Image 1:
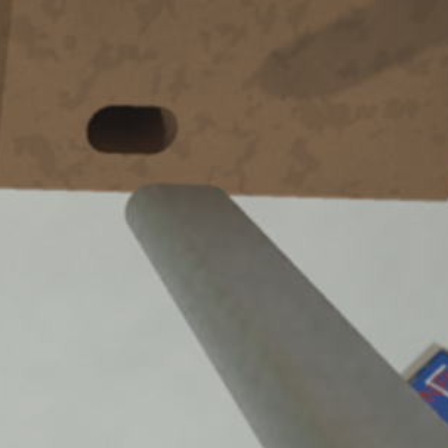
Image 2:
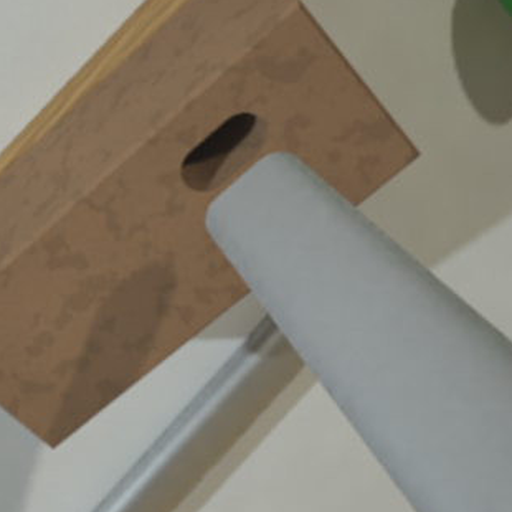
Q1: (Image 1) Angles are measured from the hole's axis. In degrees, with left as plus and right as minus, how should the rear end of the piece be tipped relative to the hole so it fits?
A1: -2°

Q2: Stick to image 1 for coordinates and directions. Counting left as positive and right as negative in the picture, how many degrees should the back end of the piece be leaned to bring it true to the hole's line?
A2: -2°

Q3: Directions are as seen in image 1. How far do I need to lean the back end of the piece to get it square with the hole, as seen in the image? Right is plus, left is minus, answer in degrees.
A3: 2°

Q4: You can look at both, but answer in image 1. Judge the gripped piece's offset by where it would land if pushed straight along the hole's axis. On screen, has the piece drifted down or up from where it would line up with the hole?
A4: Down

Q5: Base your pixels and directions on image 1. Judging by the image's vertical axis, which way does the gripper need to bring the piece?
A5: Up

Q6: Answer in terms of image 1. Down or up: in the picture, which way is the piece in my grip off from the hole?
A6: down
